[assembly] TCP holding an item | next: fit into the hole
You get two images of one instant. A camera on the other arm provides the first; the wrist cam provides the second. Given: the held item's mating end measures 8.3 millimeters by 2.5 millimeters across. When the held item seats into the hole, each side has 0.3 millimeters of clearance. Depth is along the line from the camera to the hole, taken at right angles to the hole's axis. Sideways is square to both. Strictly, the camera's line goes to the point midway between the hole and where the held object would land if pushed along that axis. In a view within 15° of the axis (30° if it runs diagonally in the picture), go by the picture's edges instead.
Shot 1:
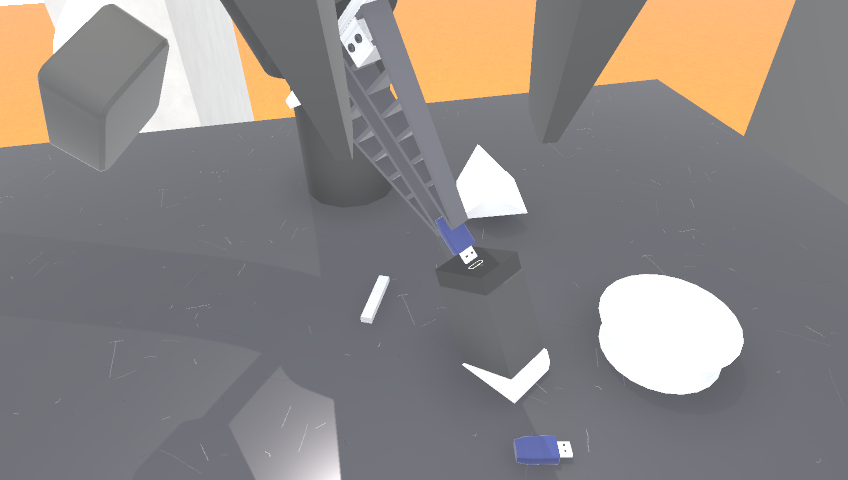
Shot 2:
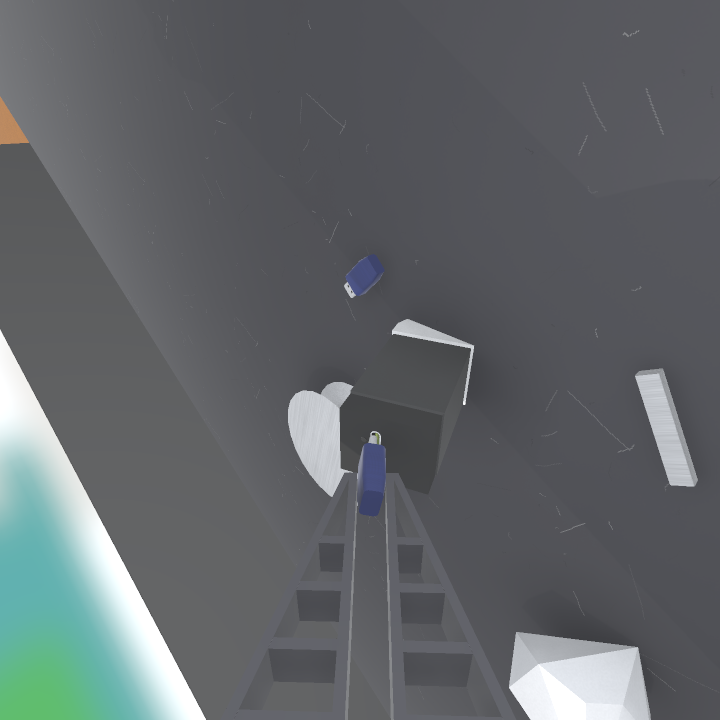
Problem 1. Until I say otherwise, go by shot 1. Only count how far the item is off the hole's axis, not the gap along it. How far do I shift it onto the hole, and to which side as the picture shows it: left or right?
1.4 mm to the right
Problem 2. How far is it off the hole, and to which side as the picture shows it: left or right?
1.4 mm to the left
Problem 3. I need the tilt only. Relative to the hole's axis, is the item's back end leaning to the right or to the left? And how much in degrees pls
Left, 15°
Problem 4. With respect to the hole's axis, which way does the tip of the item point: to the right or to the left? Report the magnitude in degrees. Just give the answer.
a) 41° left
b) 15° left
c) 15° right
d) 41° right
c
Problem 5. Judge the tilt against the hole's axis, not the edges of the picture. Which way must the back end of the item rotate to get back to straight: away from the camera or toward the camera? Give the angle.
Toward the camera, 15°
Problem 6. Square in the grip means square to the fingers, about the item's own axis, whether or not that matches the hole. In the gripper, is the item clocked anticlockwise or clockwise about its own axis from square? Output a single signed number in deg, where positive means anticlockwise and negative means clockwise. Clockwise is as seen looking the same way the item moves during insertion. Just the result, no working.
-11
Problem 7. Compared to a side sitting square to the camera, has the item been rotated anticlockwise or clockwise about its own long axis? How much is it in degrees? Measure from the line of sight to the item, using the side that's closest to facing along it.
Unclear from this view: probably between 4° anticlockwise and 34° anticlockwise. A closer look or another angle would help.
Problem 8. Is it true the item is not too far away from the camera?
Yes
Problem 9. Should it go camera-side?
No.
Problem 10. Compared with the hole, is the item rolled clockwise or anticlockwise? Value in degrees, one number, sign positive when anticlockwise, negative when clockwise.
-10
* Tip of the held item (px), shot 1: (471, 260)
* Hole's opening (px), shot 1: (475, 264)
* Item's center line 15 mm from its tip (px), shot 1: (456, 235)
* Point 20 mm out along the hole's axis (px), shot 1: (465, 230)
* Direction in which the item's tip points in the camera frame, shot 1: [0.53, 0.85, 0.07]
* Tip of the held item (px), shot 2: (371, 444)
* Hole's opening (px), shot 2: (375, 442)
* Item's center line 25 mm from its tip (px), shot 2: (371, 496)
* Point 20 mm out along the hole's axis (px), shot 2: (353, 479)
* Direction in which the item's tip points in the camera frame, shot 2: [0.03, -0.48, 0.88]
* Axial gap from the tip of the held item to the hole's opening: 3.7 mm
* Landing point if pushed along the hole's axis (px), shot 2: (375, 437)
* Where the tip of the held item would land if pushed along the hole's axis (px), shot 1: (473, 266)
